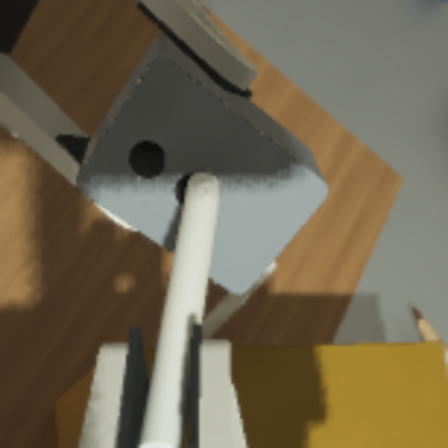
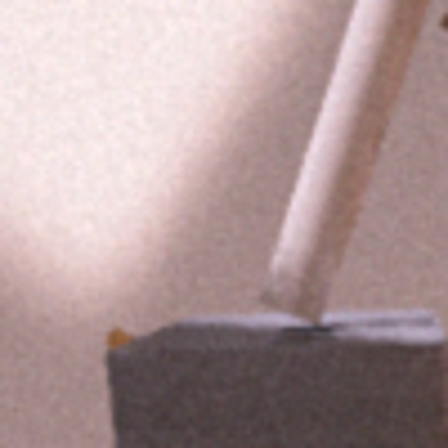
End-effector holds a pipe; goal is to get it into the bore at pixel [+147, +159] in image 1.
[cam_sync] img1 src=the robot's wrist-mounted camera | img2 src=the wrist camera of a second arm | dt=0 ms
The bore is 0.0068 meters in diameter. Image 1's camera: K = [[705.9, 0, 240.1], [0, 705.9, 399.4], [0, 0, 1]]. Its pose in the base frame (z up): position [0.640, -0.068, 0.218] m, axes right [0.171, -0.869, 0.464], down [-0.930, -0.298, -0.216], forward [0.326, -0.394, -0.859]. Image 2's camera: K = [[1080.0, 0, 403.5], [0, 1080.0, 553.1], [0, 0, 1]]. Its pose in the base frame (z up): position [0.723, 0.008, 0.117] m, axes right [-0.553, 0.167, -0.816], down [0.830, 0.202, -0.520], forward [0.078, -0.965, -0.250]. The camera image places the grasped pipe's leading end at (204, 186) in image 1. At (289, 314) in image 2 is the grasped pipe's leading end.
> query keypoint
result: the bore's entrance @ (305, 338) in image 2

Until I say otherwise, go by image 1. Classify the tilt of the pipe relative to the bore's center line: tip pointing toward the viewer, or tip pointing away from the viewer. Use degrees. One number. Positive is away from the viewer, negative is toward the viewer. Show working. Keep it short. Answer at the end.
Tip at (204, 186)
50 mm back along its center line: (165, 416)
If it were straight, that would be at (215, 324)
The difference has a component of 107.8 px away from the viewer
At about 6.02 px/mm, that's 107.8 / 6.02 = 17.9 mm
Its tail end leans asin(17.9 / 50) = 21° that way, so its tip points toward the viewer
So: -21
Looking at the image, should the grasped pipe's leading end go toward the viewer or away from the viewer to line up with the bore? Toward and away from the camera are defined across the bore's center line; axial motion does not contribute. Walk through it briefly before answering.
Image 1: tip at (204, 186), bore at (147, 159)
Image 2: tip at (289, 314), bore at (305, 338)
Let g be the gap along the axis, d the offset away from image 1's camera, and s the offset to the right in image 1
s ≈ 10.4 mm
In image 1 it looks 3.1 mm out along the axis: 0.31 g + 0.94 d - 0.12 s = 3.1
In image 2 it looks 2.3 mm out along the axis: 1.0 g + 0.04 d + 0.08 s = 2.3
Solving: g = 1.3 mm, d = 4.2 mm
So: Toward
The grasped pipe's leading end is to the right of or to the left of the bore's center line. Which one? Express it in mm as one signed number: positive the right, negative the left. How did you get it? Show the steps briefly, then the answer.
Tip at (204, 186), bore at (147, 159)
Gap along the axis ≈ 1.3 mm
Pushed straight in, it lands at (204, 184)
Its miss has a component of 56.8 px to the right
Scale that way ≈ 5.46 px/mm
Offset = 56.8 / 5.46 = 10.4 mm
So: 10.4
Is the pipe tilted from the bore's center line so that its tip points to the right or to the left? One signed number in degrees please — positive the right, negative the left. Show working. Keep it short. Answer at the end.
Tip at (204, 186)
50 mm back along its center line: (165, 416)
If it were straight, that would be at (215, 324)
The difference has a component of 45.6 px to the left
At about 7.3 px/mm, that's 45.6 / 7.3 = 6.2 mm
Its tail end leans asin(6.2 / 50) = 7° that way, so its tip points to the right
So: 7
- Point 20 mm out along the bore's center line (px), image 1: (143, 200)
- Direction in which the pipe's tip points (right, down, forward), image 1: [0.08, -0.84, 0.54]
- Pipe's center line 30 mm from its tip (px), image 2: (392, 7)
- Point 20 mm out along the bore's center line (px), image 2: (292, 96)
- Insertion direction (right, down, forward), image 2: [0.03, 0.96, 0.29]
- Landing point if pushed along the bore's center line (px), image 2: (290, 328)
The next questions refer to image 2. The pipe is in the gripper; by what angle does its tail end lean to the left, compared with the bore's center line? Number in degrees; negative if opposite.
-22
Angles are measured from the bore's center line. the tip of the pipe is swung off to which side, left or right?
left
